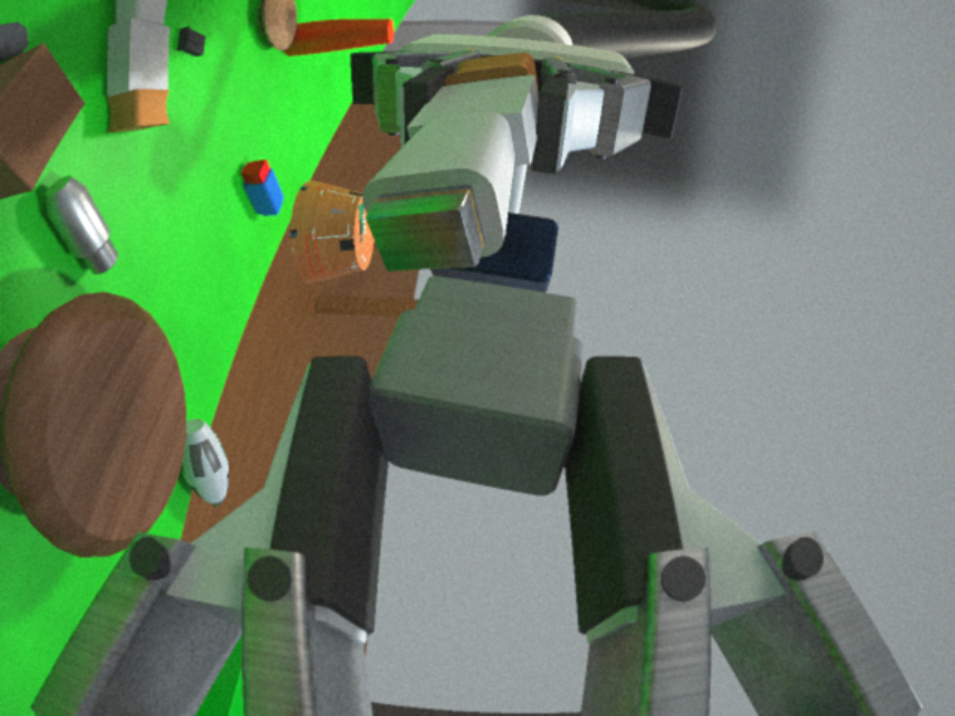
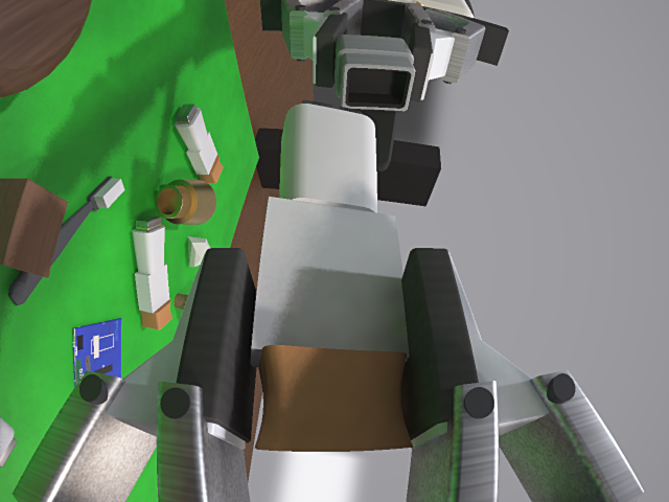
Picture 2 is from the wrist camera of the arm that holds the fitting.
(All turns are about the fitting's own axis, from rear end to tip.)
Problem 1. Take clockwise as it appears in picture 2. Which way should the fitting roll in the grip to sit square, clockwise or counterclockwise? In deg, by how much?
counterclockwise, 13°
